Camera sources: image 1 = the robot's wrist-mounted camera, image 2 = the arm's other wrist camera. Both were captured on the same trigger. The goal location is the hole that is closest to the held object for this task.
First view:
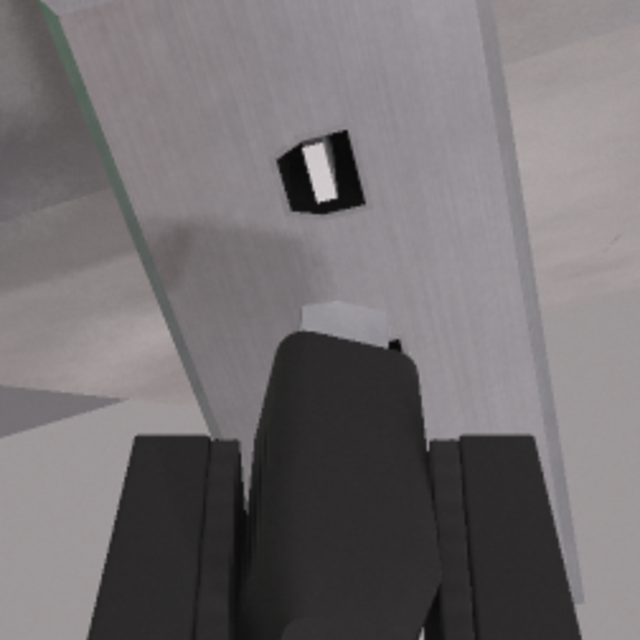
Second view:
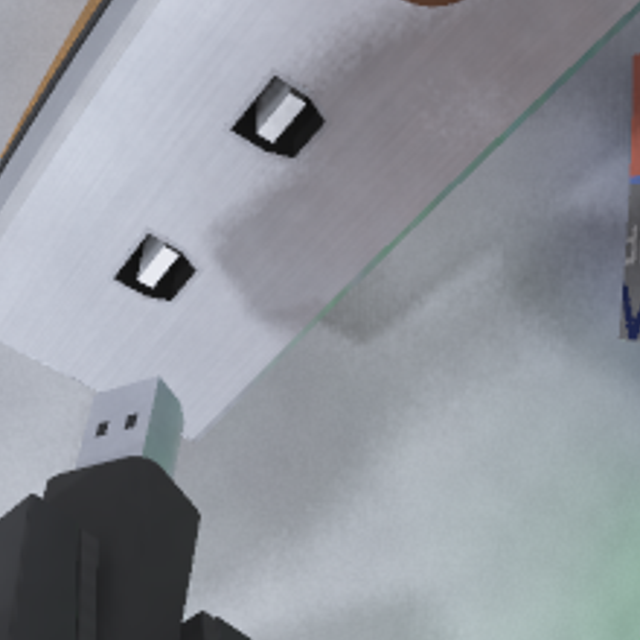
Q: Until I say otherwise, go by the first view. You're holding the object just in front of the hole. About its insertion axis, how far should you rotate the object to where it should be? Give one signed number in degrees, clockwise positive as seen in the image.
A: -27.9°
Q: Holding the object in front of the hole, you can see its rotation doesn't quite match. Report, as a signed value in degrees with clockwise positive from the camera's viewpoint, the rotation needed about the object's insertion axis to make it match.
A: -27.9 degrees
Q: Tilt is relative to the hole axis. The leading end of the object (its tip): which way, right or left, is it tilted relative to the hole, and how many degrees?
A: Right, 1.9°
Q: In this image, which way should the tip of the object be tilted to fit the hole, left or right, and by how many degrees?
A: Left, 1.9 degrees
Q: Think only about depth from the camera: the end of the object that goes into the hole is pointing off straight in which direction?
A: Away from the camera
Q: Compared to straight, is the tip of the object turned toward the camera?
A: No
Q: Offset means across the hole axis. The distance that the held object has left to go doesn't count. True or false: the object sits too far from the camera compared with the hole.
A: True
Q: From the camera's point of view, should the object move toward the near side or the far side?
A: Toward the near side.
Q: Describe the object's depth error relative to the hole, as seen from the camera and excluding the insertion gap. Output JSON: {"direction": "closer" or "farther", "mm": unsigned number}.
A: {"direction": "farther", "mm": 2}
